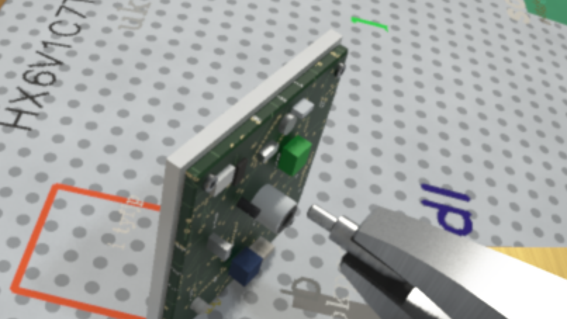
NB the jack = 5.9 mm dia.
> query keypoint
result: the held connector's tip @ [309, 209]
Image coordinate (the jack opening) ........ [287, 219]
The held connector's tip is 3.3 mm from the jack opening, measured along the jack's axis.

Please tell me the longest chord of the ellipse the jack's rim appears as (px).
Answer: 18 px
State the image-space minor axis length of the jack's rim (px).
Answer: 4 px
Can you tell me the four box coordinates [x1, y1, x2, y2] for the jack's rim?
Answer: [282, 211, 292, 226]
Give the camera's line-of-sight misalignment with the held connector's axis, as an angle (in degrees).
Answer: 77°
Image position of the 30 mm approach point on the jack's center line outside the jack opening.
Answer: [360, 271]
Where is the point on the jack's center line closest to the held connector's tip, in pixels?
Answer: [295, 224]
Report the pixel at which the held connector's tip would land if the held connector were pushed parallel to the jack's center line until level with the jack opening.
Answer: [301, 204]
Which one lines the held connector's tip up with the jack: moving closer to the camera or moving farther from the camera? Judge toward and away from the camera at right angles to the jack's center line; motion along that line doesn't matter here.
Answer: Closer
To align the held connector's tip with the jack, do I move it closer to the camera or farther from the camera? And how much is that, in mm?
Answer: Closer, 5.3 mm
